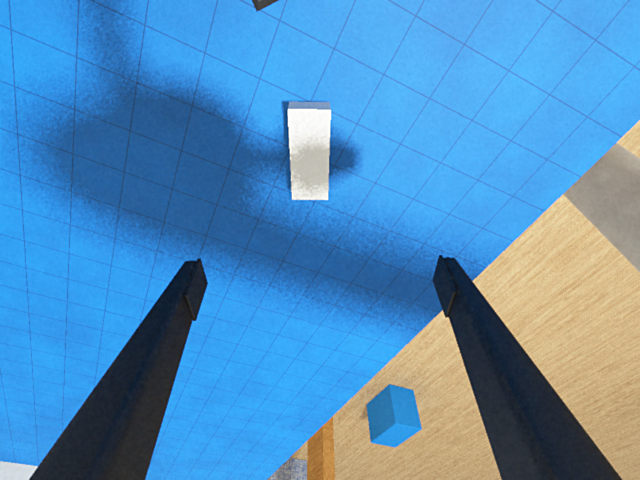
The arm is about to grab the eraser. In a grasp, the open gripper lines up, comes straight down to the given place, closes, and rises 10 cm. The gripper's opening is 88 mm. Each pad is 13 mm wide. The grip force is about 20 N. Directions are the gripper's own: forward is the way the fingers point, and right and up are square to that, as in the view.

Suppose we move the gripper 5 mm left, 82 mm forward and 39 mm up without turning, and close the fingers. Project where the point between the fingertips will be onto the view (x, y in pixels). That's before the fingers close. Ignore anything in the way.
[306, 95]

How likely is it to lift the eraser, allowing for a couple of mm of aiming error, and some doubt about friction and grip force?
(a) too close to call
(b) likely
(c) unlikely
a

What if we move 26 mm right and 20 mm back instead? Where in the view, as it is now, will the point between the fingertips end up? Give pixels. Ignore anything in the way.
[397, 309]

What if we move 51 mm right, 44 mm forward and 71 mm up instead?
[462, 32]
